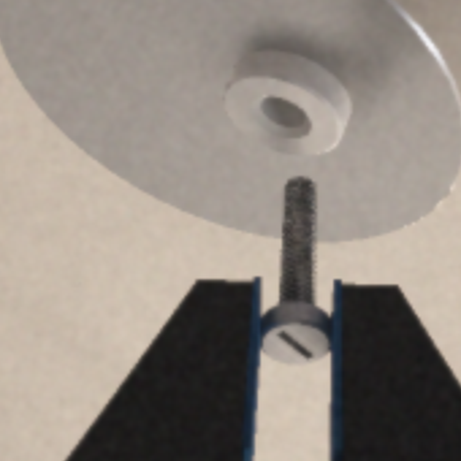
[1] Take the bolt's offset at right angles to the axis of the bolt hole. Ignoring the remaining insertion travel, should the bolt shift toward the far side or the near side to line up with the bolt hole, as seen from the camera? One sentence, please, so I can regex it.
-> It should shift toward the near side.
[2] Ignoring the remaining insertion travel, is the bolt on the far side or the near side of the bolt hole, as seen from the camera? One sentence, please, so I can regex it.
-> It is on the far side.
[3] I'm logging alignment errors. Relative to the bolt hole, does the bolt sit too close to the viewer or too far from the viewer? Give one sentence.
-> It sits too far from the viewer.
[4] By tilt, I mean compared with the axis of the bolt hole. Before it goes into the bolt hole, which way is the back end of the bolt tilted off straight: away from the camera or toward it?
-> The back end is tilted 18° toward the camera.
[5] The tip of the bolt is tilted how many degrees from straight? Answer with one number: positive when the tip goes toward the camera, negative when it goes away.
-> -18°
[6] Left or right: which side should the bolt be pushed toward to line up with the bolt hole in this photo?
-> left
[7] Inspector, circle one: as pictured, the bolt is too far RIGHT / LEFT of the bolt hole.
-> Right
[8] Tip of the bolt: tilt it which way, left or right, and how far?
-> 13° to the right
